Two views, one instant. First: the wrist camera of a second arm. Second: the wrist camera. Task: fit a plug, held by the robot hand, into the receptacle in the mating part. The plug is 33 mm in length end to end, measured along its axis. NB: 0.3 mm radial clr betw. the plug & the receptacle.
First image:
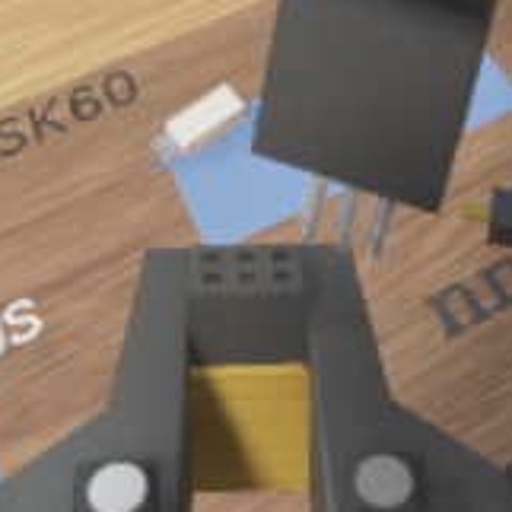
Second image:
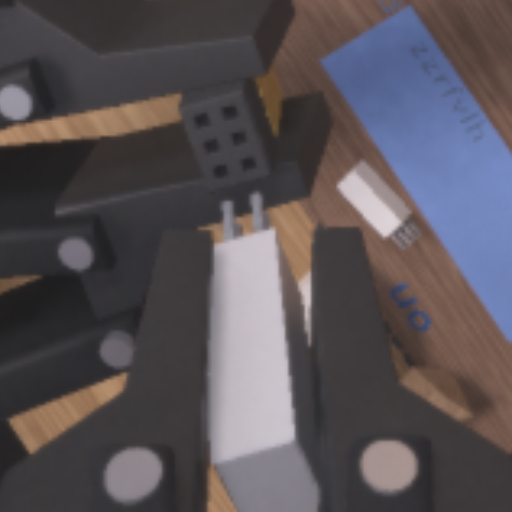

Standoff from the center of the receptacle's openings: 3 mm
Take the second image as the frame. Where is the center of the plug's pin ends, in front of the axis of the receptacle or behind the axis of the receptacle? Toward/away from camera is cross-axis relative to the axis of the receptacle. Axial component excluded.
Behind
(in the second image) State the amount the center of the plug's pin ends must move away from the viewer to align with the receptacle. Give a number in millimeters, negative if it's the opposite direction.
-8
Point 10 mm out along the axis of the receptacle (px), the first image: [246, 176]
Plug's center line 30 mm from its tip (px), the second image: [268, 454]
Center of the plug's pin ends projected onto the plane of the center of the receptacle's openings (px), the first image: [338, 261]
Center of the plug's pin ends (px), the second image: [251, 221]
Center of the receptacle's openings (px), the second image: [226, 143]
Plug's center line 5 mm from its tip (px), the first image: [351, 195]
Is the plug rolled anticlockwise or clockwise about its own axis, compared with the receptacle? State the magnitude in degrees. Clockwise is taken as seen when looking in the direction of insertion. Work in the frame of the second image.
Clockwise, 1 degree
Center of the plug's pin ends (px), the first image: [339, 239]
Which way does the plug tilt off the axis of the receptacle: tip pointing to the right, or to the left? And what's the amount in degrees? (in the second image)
Left, 9 degrees
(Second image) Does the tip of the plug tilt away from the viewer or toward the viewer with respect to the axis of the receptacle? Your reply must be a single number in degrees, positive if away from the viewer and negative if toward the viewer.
-12
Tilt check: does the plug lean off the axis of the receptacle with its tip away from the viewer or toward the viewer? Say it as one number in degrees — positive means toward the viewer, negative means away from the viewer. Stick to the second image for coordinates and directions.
12
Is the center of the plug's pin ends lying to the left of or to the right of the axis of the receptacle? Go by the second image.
Right
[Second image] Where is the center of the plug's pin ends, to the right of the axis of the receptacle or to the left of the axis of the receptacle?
Right
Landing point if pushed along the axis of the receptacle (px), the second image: [252, 209]
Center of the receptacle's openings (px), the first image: [247, 265]
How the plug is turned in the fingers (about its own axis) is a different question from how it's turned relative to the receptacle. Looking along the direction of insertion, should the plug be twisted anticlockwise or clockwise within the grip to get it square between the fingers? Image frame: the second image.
clockwise
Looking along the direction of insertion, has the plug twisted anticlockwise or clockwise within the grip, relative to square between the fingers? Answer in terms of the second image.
anticlockwise
